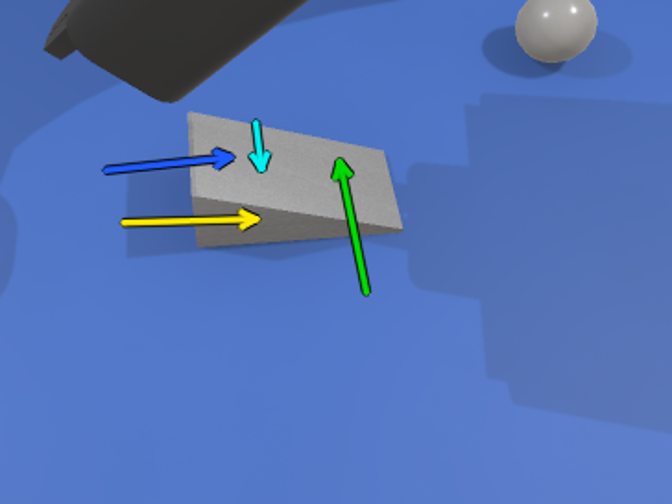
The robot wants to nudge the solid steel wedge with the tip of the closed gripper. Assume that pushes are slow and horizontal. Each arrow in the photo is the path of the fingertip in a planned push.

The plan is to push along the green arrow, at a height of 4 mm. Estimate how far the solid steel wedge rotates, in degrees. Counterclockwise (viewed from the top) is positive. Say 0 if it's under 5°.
41
